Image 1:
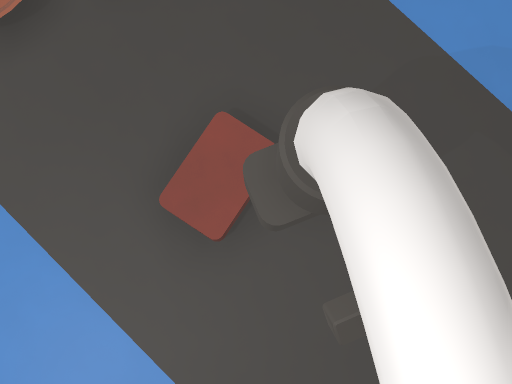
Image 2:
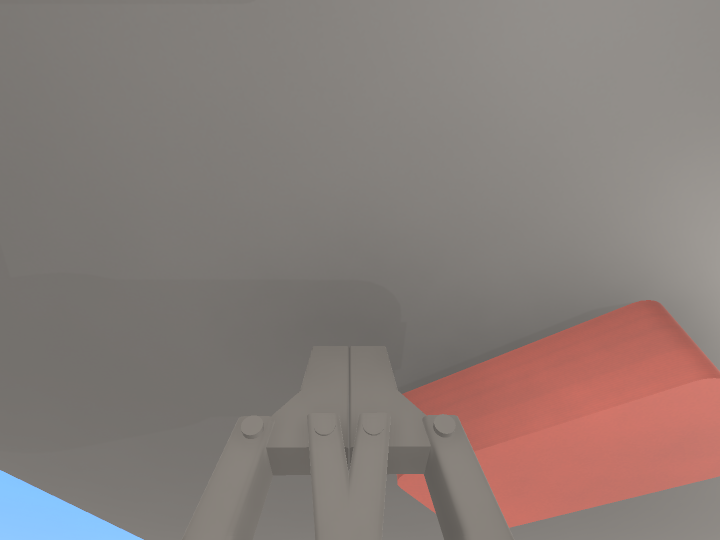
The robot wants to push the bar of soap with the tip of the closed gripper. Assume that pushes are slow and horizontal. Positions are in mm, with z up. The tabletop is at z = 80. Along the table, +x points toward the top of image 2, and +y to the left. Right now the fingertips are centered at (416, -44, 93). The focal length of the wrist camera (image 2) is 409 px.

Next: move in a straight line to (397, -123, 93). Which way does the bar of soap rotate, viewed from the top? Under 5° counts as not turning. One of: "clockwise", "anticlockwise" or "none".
clockwise

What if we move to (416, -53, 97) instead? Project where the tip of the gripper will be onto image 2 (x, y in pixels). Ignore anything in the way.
(383, 373)

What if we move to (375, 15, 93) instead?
(173, 442)

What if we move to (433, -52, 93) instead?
(382, 313)
